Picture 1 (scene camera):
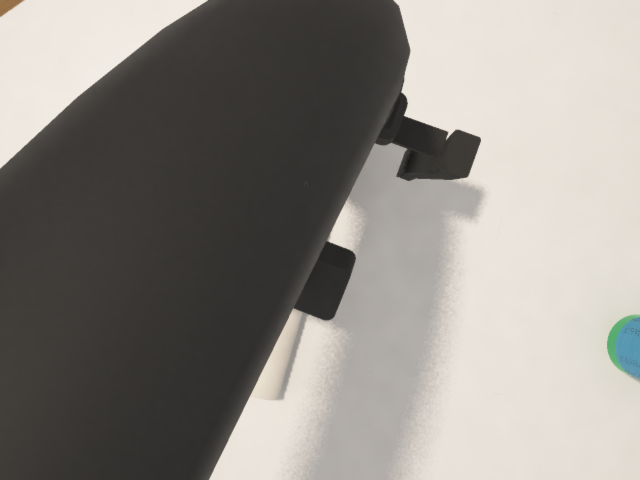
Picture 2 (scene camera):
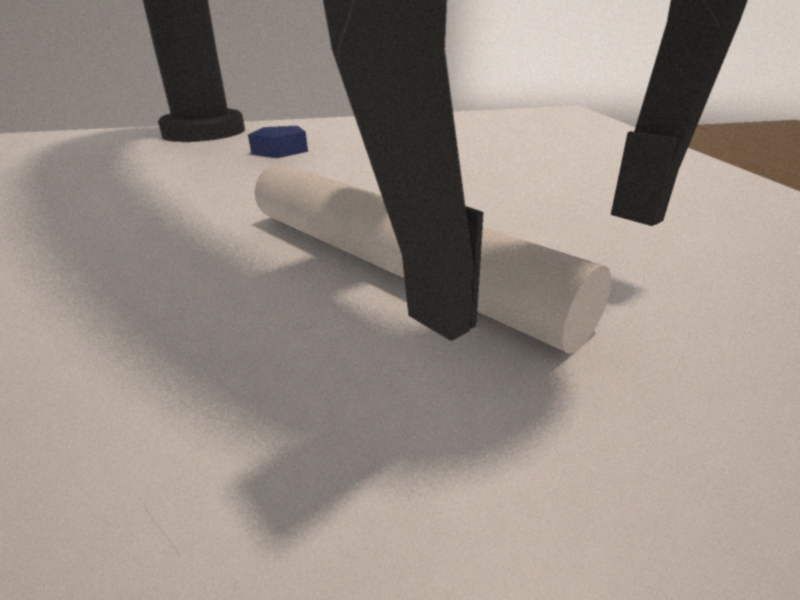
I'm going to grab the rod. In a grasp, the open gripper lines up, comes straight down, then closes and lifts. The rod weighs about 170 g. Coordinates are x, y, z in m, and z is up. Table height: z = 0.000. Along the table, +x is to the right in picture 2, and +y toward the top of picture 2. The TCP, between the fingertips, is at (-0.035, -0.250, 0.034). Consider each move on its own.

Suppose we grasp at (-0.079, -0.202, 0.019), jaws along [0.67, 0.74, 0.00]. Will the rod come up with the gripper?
Yes.

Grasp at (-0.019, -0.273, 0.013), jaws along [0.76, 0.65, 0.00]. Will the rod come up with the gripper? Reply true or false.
false

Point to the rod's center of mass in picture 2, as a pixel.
(392, 234)

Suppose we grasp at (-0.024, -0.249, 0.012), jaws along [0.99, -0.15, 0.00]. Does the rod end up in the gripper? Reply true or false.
false

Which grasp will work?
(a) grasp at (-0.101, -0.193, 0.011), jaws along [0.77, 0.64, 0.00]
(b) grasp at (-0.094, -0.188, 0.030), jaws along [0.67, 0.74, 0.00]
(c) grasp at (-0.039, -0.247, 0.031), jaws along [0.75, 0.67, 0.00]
(a)

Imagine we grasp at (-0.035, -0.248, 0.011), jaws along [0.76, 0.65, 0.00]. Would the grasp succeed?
Yes.

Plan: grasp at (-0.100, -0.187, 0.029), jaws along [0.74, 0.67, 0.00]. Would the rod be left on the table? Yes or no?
Yes

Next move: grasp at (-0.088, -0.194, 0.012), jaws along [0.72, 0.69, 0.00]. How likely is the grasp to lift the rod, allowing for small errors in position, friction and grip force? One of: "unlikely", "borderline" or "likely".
likely
